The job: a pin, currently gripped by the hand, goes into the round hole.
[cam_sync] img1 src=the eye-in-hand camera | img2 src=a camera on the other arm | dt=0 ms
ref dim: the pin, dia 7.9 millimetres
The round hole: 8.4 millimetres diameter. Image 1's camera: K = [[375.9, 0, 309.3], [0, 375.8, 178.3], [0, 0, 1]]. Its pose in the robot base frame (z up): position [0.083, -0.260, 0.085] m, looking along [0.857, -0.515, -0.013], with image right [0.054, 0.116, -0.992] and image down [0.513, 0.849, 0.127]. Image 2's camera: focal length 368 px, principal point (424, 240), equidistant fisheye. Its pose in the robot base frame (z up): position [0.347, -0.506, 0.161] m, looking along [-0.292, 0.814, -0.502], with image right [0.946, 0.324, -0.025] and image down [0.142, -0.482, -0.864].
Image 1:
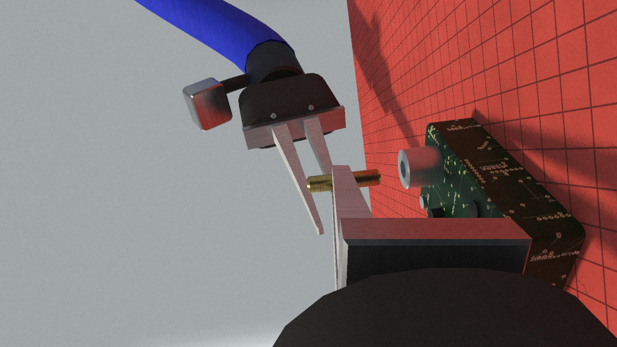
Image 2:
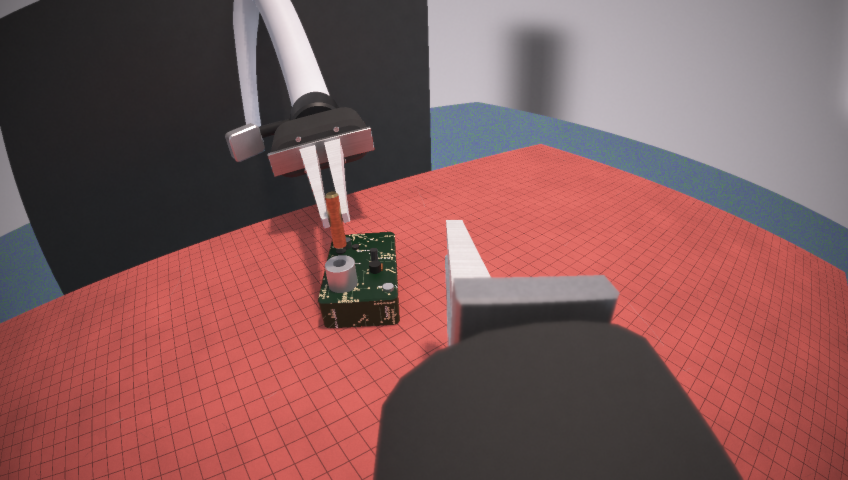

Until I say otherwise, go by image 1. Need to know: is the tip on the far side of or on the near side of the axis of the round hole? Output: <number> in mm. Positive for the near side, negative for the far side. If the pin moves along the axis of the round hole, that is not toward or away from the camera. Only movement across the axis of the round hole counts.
-0.7
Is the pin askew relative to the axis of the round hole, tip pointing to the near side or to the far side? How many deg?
1 deg to the far side
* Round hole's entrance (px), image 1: (403, 169)
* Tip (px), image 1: (379, 176)
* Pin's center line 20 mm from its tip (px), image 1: (337, 181)
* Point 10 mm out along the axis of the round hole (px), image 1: (382, 171)
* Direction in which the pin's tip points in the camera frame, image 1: [0.99, -0.11, 0.02]
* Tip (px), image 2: (340, 246)
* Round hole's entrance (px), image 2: (339, 263)
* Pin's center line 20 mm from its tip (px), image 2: (335, 216)
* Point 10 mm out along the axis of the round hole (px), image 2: (337, 249)
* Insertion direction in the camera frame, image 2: [0.03, 0.86, 0.50]
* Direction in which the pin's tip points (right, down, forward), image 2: [0.04, 0.86, 0.50]
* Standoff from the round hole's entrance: 11.3 mm
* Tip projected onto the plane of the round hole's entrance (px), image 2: (343, 262)
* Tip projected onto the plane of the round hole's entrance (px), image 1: (403, 173)
